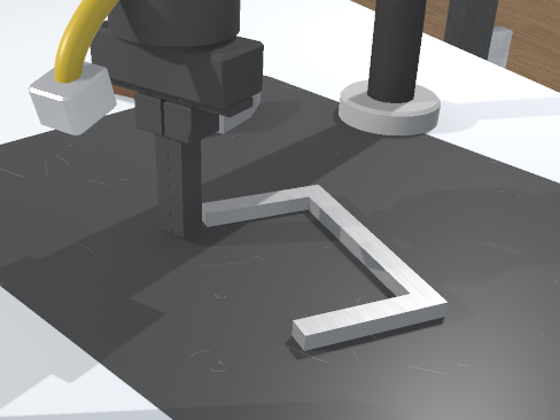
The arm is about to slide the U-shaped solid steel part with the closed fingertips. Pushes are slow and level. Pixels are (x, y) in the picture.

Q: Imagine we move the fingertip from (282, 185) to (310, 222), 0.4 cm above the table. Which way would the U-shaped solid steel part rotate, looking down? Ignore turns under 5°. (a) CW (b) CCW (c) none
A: c
